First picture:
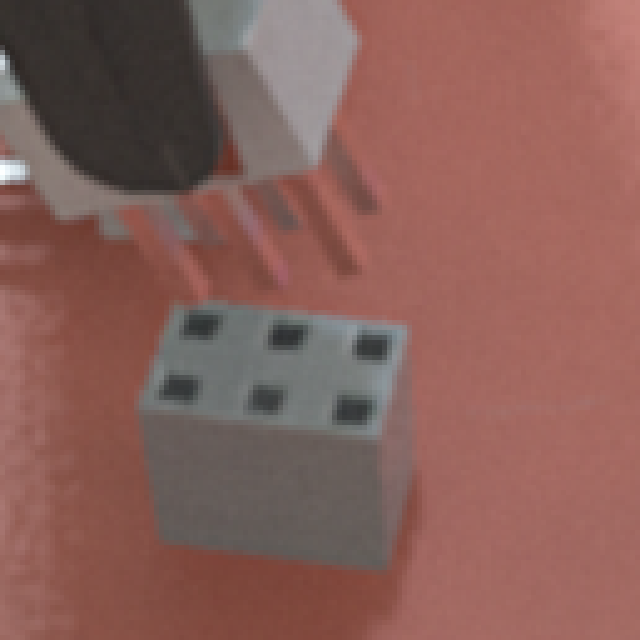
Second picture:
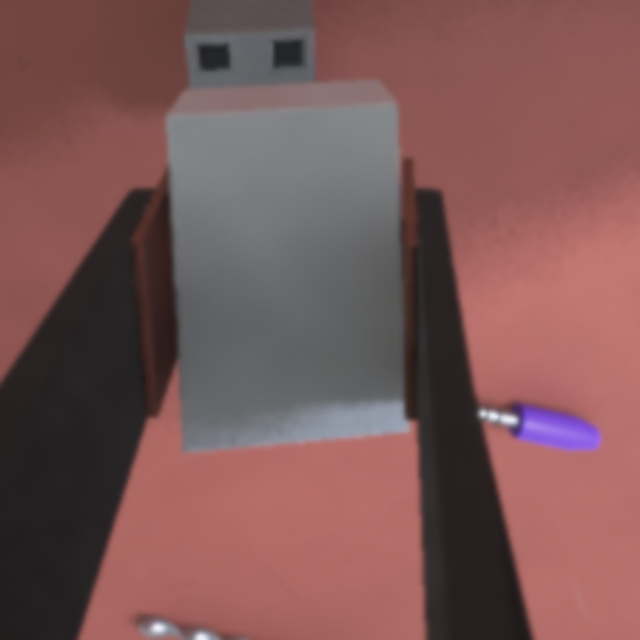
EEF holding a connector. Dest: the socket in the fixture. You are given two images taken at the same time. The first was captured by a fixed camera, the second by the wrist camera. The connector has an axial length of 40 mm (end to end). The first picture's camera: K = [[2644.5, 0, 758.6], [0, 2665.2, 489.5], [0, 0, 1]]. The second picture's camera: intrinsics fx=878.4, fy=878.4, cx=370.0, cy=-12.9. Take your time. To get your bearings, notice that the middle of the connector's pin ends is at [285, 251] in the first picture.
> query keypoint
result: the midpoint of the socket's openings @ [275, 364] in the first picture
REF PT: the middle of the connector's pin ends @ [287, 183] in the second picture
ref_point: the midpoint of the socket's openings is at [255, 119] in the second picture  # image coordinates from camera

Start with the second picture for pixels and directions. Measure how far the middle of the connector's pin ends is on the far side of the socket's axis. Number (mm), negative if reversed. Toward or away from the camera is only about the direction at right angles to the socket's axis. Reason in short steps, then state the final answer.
The second picture: leading end at [287, 183], socket at [255, 119]
The first picture: leading end at [285, 251], socket at [275, 364]
Let g be the gap along the axis, d the offset away from the second picture's camera, and s the offset to the right in the second picture
s ≈ 5.4 mm
In the second picture it looks 9.8 mm out along the axis: 0.55 g + 0.83 d - 0.03 s = 9.8
In the first picture it looks 14.8 mm out along the axis: 0.69 g - 0.26 d + 0.68 s = 14.8
Solving: g = 16.5 mm, d = 1.1 mm
=> 1.1

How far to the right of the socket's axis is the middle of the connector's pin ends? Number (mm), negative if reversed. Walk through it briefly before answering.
Leading end at [287, 183], socket at [255, 119]
Gap along the axis ≈ 16.5 mm
Pushed straight in, it lands at [286, 123]
Its miss has a component of 31.9 px right
Scale that way ≈ 5.88 px/mm
Offset = 31.9 / 5.88 = 5.4 mm
=> 5.4

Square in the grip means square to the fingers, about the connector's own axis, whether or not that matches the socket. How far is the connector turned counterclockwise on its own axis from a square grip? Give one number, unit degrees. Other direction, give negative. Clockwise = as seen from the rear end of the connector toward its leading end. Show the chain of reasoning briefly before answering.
Across its leading end, its midline runs from [236, 187] to [337, 180]
Square in the fingers, that would run from [236, 185] to [337, 182]
So it's rolled about 2° counterclockwise
=> 2

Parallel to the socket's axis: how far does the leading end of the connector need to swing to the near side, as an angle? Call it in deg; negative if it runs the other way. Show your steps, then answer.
Leading end at [287, 183]
30 mm back along its center line: [289, 246]
If it were straight, that would be at [288, 335]
The difference has a component of 73.8 px to the near side
At about 6.22 px/mm, that's 73.8 / 6.22 = 11.9 mm
Its rear end leans asin(11.9 / 30) = 23° that way, so its leading end points to the far side
=> 23

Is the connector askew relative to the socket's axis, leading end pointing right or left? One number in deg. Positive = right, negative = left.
0
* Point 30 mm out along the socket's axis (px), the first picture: [258, 203]
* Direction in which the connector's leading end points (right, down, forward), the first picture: [0.33, 0.66, 0.67]
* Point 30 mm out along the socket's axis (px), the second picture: [248, 238]
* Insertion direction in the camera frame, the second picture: [-0.09, -0.42, 0.90]
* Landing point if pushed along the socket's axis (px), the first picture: [293, 337]

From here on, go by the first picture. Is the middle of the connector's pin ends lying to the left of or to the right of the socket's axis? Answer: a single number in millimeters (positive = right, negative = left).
2.8

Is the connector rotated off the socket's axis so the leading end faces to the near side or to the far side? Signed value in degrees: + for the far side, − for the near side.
-8

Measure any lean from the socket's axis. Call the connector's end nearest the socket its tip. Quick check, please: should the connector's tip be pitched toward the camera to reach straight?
No
